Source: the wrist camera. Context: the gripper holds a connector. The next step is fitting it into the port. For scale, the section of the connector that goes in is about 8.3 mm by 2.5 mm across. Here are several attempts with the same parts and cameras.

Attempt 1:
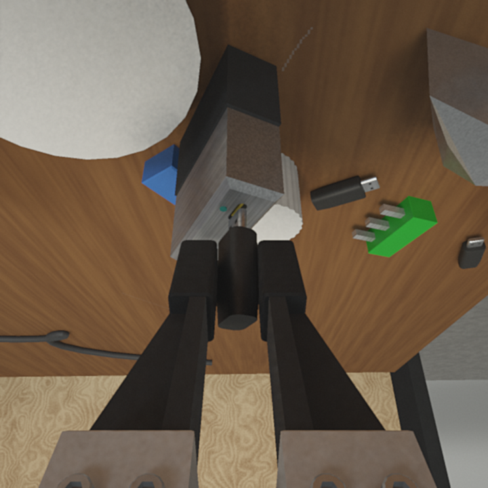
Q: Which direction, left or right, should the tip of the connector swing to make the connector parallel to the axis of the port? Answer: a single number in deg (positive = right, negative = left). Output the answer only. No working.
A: 0.0

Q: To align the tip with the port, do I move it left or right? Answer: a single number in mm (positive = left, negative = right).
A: 0.0
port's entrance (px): [237, 212]
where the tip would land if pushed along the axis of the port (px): [237, 212]
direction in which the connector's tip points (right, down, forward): [0.00, -0.85, 0.52]
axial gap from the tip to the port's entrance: 1.3 mm

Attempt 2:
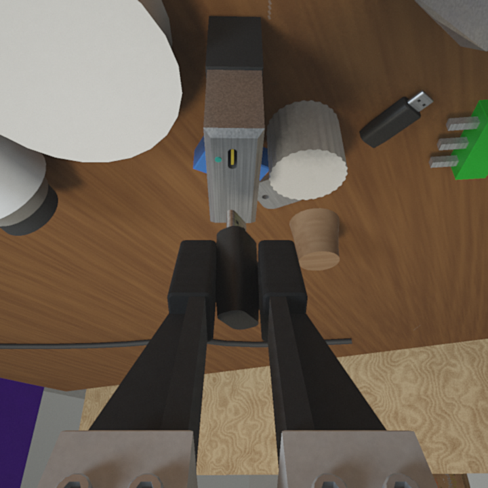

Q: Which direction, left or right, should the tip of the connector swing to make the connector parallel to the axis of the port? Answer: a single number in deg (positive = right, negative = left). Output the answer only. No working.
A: 0.8

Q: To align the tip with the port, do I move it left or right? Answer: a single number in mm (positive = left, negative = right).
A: 1.2
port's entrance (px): [232, 159]
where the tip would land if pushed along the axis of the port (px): [236, 163]
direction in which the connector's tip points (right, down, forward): [-0.01, -0.81, 0.58]
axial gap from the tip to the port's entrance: 19.6 mm

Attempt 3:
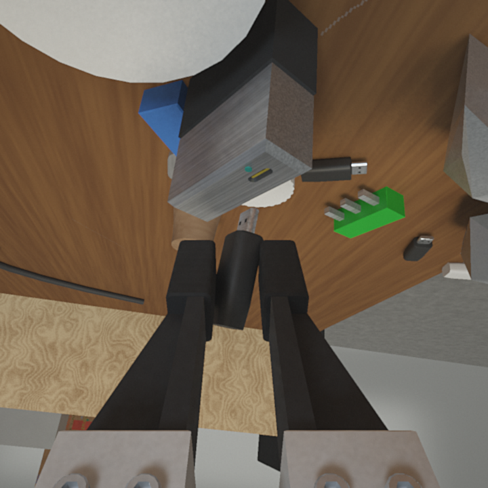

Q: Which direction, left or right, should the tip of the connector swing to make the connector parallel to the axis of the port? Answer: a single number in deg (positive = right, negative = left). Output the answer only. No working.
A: -6.3

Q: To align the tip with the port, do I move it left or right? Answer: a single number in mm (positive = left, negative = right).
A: -1.9
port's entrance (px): [260, 175]
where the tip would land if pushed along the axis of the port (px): [252, 179]
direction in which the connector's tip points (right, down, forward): [0.21, -0.94, 0.26]
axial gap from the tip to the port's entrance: 10.0 mm

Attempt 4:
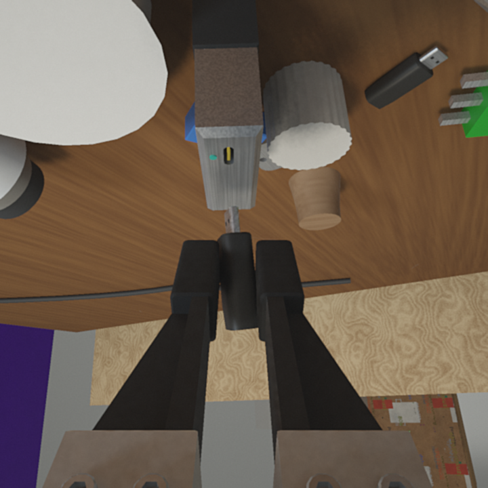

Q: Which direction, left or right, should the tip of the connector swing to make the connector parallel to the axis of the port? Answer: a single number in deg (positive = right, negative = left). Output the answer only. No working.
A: 2.7
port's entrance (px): [228, 156]
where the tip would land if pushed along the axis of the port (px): [228, 159]
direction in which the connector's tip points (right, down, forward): [-0.09, -0.98, 0.15]
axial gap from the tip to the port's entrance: 15.2 mm

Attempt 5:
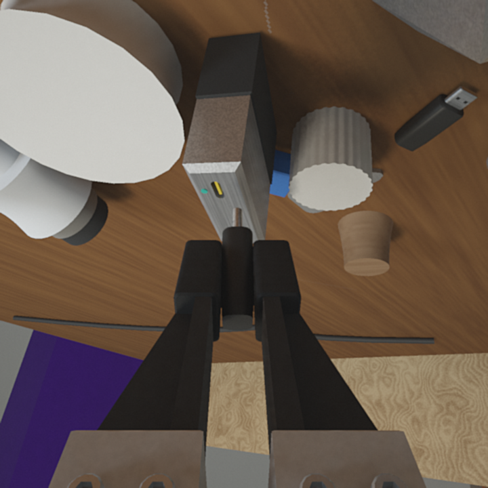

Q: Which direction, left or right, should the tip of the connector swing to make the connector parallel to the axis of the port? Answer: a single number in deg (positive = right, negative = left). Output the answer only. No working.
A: 6.3

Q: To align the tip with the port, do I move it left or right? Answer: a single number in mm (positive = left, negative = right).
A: 6.6
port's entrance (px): [217, 190]
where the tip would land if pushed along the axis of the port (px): [241, 182]
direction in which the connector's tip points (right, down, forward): [0.00, -0.86, 0.52]
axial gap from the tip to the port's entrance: 11.0 mm

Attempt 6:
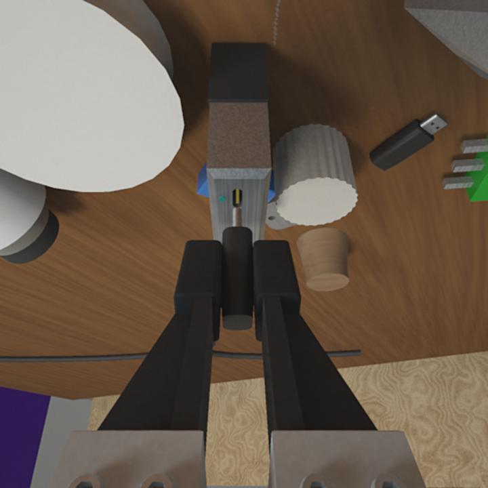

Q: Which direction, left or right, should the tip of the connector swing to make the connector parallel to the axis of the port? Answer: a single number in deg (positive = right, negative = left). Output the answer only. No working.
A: 0.0

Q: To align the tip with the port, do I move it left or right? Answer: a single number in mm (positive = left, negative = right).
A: 0.0
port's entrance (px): [237, 198]
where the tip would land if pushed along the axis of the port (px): [237, 198]
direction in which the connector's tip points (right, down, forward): [0.00, -0.86, 0.52]
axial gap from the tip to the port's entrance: 5.9 mm

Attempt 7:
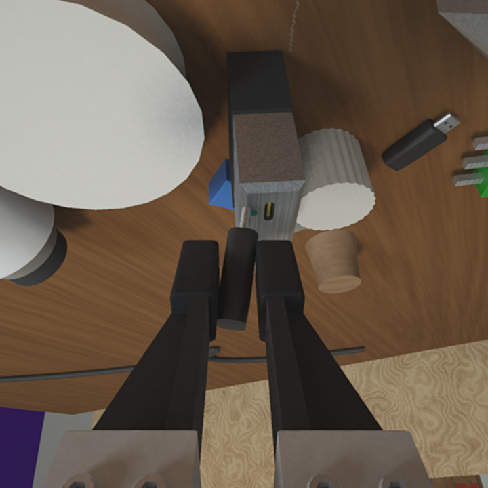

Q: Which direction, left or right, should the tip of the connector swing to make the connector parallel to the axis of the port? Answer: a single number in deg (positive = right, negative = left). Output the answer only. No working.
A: -11.9

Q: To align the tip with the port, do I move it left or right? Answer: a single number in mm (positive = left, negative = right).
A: -6.2
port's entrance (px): [269, 211]
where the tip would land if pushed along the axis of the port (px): [246, 210]
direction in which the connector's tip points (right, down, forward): [0.13, -0.90, 0.42]
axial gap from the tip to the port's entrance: 1.1 mm

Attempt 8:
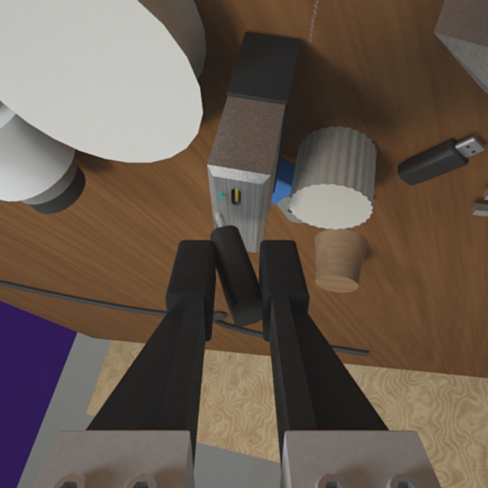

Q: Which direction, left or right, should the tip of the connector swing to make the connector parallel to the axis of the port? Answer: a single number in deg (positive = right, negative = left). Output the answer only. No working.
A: 23.4

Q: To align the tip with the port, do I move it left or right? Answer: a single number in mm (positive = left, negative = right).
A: -2.9
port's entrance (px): [235, 197]
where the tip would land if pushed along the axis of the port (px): [225, 198]
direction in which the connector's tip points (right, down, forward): [-0.26, -0.71, 0.66]
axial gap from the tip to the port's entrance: 8.1 mm
